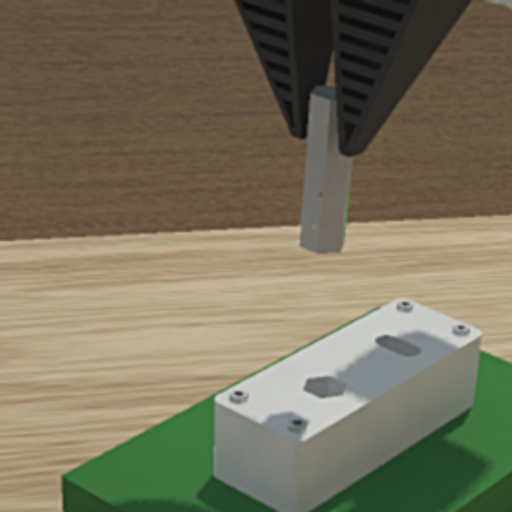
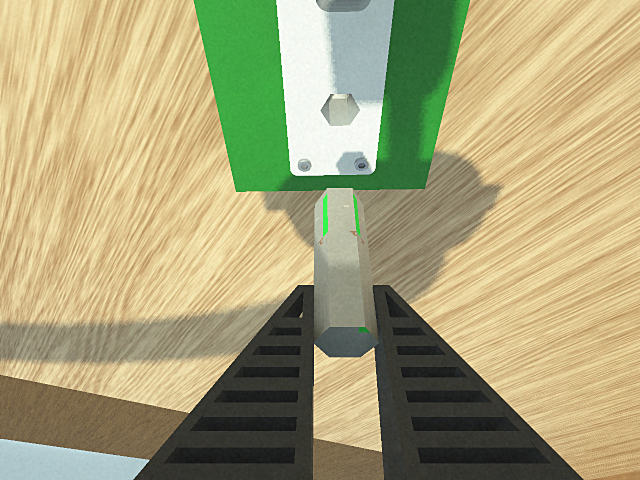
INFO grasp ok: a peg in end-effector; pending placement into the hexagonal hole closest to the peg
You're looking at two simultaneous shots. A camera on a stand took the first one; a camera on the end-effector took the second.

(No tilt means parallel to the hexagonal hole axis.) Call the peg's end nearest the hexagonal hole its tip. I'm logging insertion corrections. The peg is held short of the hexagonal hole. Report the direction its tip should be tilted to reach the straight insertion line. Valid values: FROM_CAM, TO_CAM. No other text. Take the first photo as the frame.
FROM_CAM

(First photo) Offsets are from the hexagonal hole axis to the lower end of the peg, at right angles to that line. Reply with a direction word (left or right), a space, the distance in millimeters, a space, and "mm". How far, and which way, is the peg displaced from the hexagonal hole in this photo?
left 3.2 mm

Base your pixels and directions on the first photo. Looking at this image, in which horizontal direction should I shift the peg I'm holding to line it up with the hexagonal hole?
To the right.

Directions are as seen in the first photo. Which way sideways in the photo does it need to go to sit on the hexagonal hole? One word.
right
